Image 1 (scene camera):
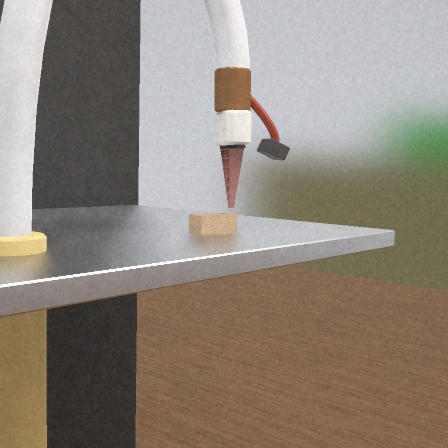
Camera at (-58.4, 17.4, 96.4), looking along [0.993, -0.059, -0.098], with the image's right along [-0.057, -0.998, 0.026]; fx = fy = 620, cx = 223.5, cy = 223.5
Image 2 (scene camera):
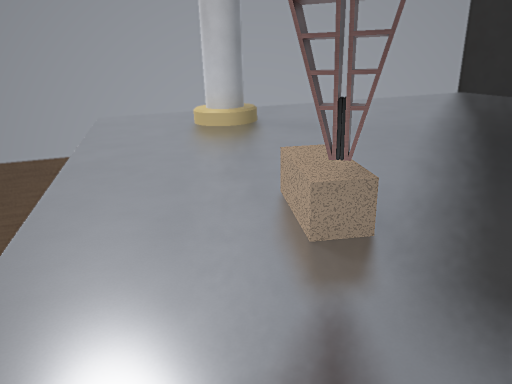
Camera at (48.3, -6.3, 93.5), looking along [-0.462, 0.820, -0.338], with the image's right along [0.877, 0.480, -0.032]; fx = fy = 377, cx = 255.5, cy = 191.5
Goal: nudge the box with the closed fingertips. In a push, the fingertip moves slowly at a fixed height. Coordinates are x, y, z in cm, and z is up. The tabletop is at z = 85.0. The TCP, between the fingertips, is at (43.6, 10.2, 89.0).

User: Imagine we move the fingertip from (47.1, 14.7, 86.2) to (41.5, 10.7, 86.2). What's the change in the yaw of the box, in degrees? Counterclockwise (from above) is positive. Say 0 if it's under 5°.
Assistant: -52
